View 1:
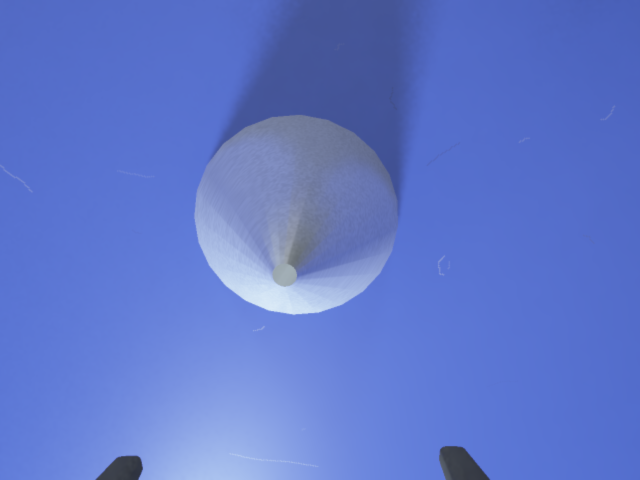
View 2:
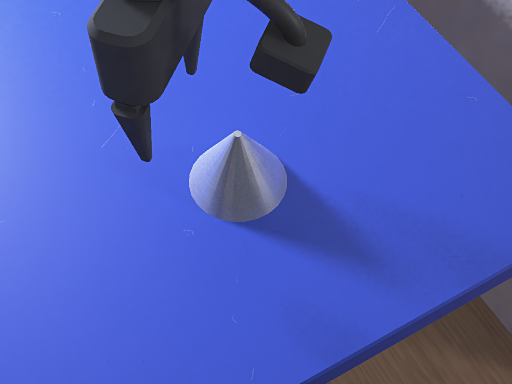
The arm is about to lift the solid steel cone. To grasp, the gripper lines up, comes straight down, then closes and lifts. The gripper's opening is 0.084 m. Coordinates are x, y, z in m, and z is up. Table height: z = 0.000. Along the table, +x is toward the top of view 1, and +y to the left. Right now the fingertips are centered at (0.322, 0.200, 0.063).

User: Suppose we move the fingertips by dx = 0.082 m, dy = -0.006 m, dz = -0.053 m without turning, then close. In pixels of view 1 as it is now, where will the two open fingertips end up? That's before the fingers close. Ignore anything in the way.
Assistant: (195, 155) and (431, 148)

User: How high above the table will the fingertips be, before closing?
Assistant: 0.009 m

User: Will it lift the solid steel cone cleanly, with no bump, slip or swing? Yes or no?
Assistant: No
